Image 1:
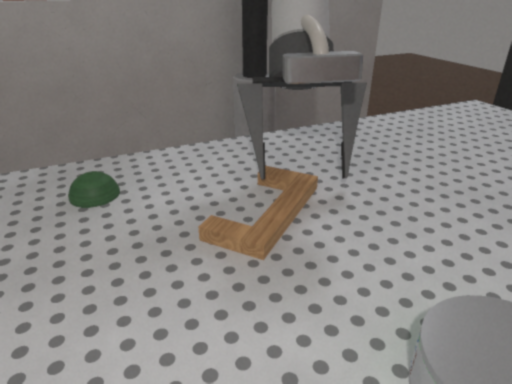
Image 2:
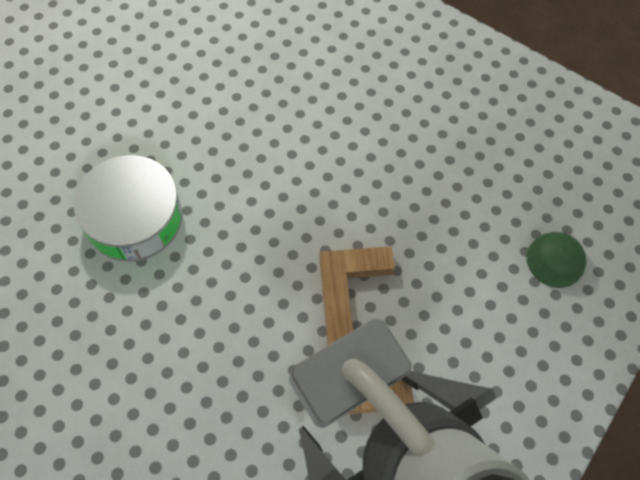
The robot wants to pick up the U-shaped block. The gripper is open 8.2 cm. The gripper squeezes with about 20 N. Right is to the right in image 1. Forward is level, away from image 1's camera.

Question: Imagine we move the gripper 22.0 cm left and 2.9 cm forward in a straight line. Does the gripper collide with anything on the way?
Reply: Yes.
